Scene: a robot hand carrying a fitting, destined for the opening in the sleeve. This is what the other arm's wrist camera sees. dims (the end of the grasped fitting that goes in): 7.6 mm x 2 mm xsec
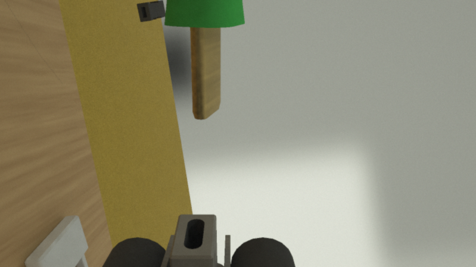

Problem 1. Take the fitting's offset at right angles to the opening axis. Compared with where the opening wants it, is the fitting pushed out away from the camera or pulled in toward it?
Pulled in
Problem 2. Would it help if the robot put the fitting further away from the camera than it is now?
Yes
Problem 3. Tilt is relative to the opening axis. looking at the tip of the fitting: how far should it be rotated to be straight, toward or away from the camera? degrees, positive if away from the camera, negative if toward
+2°
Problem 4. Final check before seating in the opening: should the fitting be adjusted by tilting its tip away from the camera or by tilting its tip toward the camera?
It should be adjusted by tilting its tip 2° away from the camera.
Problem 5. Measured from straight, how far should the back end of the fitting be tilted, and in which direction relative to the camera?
2°, toward the camera
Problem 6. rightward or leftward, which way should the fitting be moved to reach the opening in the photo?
leftward
